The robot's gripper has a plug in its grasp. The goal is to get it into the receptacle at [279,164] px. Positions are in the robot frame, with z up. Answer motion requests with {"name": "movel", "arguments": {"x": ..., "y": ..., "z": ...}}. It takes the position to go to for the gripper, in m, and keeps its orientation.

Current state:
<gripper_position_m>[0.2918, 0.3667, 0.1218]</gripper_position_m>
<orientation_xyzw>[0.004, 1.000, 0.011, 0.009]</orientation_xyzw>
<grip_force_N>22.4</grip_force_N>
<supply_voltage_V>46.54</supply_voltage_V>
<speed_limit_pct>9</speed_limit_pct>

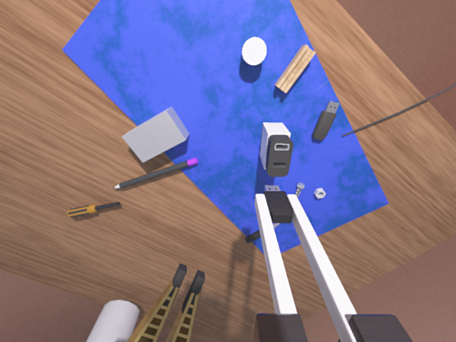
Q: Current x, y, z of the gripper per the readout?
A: [0.2918, 0.3667, 0.1218]
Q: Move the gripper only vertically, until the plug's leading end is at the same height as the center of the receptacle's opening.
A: {"name": "movel", "arguments": {"x": 0.2918, "y": 0.3667, "z": 0.0767}}
